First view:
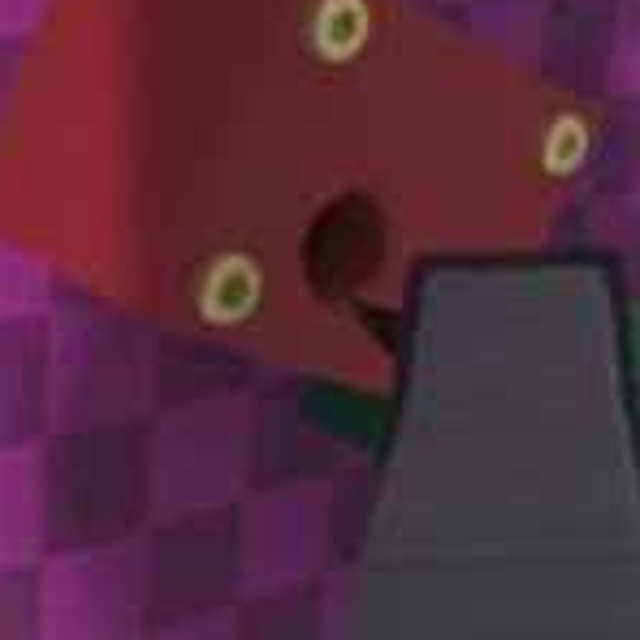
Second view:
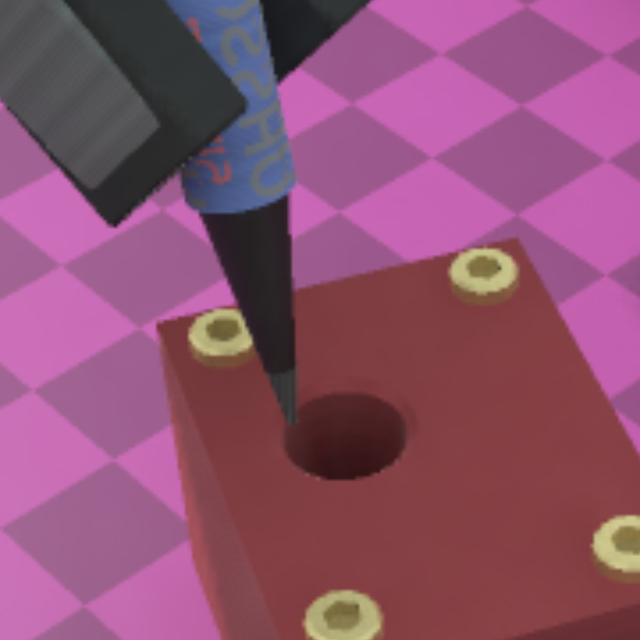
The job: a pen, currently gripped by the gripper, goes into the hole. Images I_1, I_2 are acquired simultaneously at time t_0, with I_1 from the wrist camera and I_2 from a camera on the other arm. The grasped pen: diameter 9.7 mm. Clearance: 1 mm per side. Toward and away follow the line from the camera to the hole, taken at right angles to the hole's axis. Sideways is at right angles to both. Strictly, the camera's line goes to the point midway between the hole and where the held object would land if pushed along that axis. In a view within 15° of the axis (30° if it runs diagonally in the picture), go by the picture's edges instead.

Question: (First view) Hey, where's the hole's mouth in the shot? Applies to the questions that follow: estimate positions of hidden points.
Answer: (350, 249)

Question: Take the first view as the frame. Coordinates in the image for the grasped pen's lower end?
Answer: (349, 303)

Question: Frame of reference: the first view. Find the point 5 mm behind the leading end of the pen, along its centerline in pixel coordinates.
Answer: (373, 317)

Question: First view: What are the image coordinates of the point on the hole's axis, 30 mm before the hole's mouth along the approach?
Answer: (587, 348)

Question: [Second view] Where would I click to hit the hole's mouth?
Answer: (344, 427)

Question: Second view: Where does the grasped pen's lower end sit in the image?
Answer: (292, 421)

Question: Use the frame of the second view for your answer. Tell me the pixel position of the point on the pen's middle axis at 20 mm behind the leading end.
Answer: (246, 216)

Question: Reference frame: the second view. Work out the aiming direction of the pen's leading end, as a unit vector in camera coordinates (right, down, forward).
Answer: [0.16, 0.79, 0.59]

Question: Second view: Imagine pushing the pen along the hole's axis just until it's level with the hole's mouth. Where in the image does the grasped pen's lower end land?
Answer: (294, 441)

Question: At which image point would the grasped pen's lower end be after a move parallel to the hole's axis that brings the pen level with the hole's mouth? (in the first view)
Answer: (333, 295)

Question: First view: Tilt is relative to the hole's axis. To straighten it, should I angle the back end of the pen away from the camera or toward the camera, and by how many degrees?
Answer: Away from the camera, 17 degrees

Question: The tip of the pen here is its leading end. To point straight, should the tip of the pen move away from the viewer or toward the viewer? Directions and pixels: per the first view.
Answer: toward

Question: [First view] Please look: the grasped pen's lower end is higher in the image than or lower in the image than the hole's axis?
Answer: lower

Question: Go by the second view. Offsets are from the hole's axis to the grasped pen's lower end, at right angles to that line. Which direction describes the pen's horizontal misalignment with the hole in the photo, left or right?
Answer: Left

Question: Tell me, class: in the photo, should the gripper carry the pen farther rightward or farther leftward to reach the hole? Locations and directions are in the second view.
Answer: It should carry it farther rightward.
